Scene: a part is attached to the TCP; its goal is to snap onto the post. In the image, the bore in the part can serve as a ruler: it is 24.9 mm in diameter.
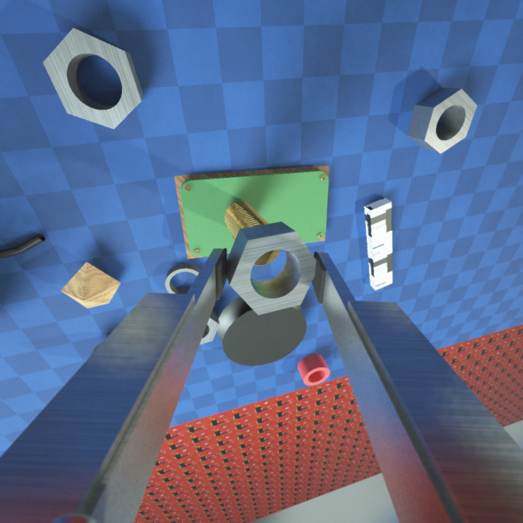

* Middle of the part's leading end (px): (264, 259)
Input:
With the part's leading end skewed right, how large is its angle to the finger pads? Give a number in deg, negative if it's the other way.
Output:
-16
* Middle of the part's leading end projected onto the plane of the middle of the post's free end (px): (261, 254)
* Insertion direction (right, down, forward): [-0.26, -0.38, 0.89]
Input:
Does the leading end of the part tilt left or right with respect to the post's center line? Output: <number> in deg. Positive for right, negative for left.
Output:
0
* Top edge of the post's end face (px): (261, 228)
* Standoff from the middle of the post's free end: 7.7 mm
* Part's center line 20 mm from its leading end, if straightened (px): (275, 276)
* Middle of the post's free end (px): (262, 247)
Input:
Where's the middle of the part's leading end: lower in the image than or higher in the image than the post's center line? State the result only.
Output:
Lower
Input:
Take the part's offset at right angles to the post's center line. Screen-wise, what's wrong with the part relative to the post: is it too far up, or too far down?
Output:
It's too far down on the screen.
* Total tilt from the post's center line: 3 degrees
